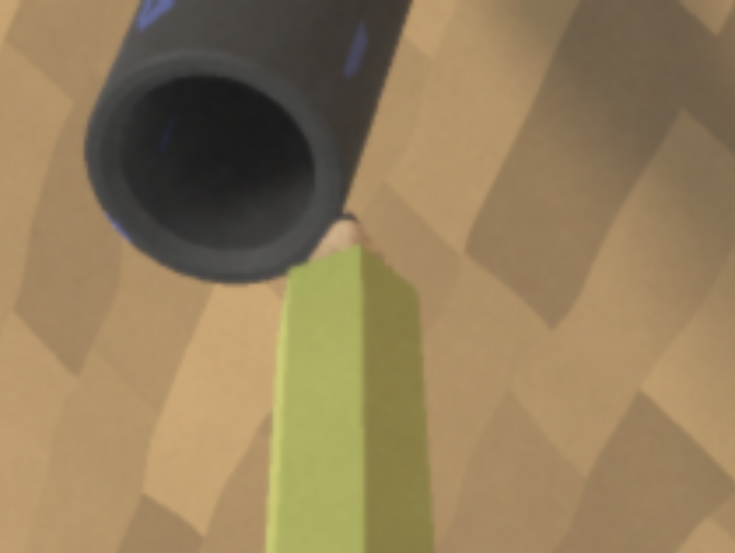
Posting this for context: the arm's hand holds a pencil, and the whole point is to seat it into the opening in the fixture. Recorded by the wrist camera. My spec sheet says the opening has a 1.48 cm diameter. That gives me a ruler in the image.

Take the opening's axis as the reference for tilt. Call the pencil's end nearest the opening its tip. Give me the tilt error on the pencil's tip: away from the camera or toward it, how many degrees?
Away from the camera, 20°

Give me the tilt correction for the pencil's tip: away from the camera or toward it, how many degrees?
Toward the camera, 20°

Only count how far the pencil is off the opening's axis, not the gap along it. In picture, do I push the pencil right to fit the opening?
No

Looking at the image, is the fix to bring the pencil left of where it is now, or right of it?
The fix is to bring it left.

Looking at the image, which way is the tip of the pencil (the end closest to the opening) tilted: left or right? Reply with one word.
left
